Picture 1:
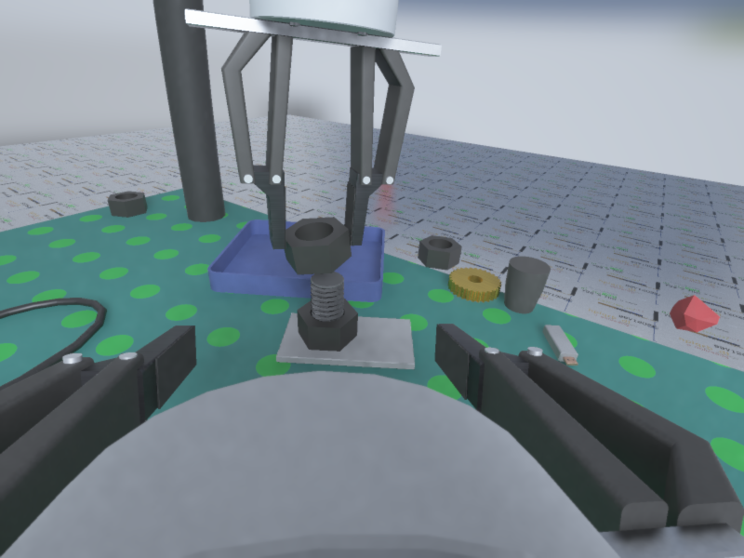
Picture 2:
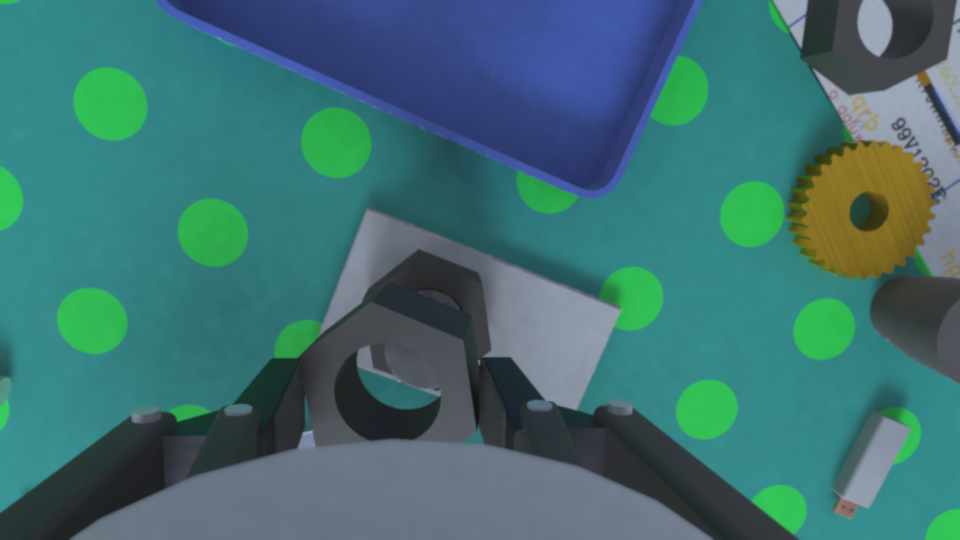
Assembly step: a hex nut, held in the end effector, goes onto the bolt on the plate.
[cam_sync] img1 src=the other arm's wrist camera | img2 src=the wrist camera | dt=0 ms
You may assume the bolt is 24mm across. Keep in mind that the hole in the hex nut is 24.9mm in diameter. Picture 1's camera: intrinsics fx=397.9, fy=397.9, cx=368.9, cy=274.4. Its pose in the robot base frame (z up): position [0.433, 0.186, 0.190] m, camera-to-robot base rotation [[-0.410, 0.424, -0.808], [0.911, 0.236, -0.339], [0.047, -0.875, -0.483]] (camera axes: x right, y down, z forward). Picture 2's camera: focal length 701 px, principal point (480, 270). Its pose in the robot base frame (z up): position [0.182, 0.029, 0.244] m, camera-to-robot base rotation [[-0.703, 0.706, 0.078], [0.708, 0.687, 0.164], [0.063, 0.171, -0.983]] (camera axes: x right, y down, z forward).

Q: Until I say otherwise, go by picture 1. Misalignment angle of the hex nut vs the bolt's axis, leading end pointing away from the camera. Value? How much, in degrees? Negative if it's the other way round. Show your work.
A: Leading end at (318, 258)
20 mm back along its center line: (314, 231)
If it were straight, that would be at (318, 230)
The difference has a component of 1.0 px toward the camera
At about 0.6 px/mm, that's 1.0 / 0.6 = 1.7 mm
Its back end leans asin(1.7 / 20) = 5° that way, so its leading end points away from the camera
Answer: 5

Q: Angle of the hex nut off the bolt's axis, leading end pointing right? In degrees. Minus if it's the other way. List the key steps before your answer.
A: Leading end at (318, 258)
20 mm back along its center line: (314, 231)
If it were straight, that would be at (318, 230)
The difference has a component of 4.1 px left
At about 1.57 px/mm, that's 4.1 / 1.57 = 2.6 mm
Its back end leans asin(2.6 / 20) = 7° that way, so its leading end points right
Answer: 7
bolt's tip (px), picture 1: (327, 278)
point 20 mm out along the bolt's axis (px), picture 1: (327, 252)
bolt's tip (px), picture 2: (426, 350)
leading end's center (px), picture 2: (404, 364)
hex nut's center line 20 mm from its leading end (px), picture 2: (387, 394)
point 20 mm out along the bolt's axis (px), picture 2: (425, 373)
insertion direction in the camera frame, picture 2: [-0.06, -0.17, 0.98]
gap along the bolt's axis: 15.7 mm
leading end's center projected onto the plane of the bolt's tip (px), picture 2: (406, 347)
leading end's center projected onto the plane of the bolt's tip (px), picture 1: (319, 278)
